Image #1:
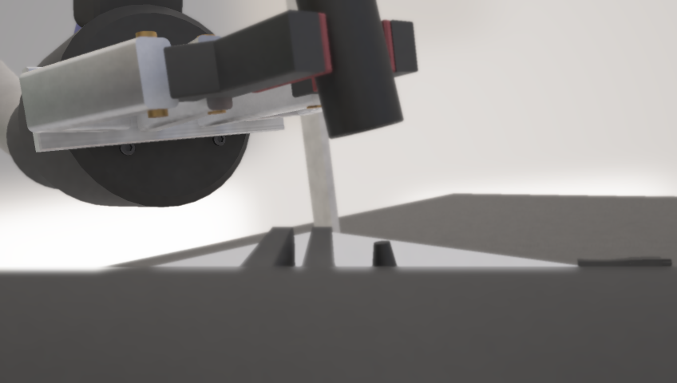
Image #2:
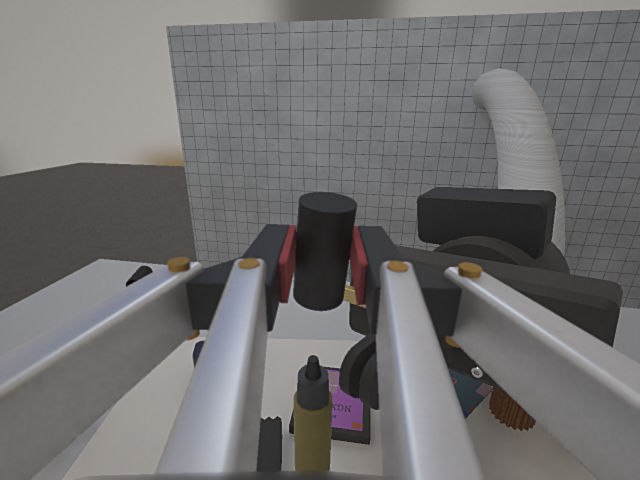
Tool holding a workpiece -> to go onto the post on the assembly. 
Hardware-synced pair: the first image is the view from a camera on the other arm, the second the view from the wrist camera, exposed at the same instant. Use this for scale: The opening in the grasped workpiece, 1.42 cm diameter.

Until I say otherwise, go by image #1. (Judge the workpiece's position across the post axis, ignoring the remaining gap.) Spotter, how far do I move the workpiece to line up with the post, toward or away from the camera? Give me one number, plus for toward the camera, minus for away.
-2 mm
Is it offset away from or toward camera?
Toward
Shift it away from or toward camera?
Away
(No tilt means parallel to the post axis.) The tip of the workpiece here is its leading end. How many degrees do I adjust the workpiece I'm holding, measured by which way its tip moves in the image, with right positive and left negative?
-7°
